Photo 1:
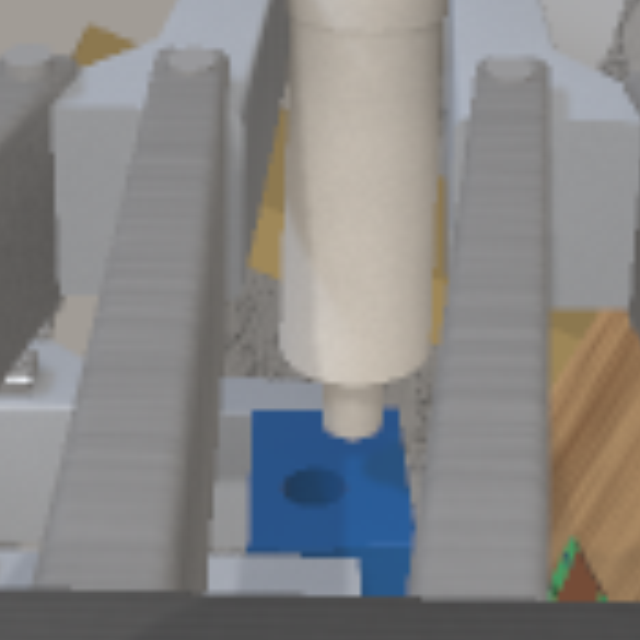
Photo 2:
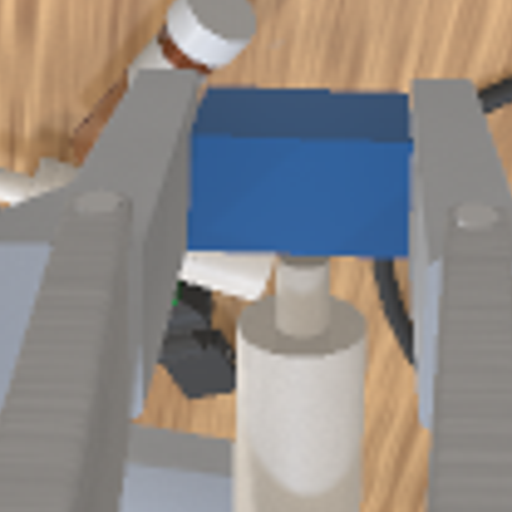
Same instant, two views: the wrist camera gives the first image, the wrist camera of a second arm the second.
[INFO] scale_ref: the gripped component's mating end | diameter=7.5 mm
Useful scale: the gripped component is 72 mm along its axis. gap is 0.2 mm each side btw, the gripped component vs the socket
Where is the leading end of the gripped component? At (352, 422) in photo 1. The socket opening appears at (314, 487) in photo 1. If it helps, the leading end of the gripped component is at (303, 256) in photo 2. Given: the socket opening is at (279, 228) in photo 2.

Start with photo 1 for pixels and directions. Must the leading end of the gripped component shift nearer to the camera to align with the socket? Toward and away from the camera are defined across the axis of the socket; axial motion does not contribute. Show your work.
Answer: Photo 1: leading end at (352, 422), socket at (314, 487)
Photo 2: leading end at (303, 256), socket at (279, 228)
Let g be the gap along the axis, d the offset away from photo 1's camera, and s the offset to the right in photo 1
s ≈ 4.3 mm
In photo 1 it looks 7.1 mm out along the axis: 0.84 g + 0.54 d - 0.01 s = 7.1
In photo 2 it looks 3.5 mm across the axis (right is positive): 1.0 d = 3.5
Solving: g = 6.3 mm, d = 3.5 mm
Final answer: yes
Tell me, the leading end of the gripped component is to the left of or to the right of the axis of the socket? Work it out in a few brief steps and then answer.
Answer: Leading end at (352, 422), socket at (314, 487)
Gap along the axis ≈ 6.2 mm
Pushed straight in, it lands at (350, 470)
Its miss has a component of 35.1 px to the right
Scale that way ≈ 8.18 px/mm
Offset = 35.1 / 8.18 = 4.3 mm
Final answer: right
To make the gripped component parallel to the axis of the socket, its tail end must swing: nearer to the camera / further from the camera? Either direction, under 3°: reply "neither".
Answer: neither
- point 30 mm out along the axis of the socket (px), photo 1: (322, 250)
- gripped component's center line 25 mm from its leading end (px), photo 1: (359, 228)
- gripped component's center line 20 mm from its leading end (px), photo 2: (300, 386)
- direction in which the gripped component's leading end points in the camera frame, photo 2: [0.03, -0.98, -0.20]
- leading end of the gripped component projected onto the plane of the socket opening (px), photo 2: (305, 215)
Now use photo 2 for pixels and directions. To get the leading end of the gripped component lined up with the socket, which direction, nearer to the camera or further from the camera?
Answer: nearer
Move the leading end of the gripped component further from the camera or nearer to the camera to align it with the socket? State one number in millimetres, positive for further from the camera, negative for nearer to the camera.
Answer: -4.3
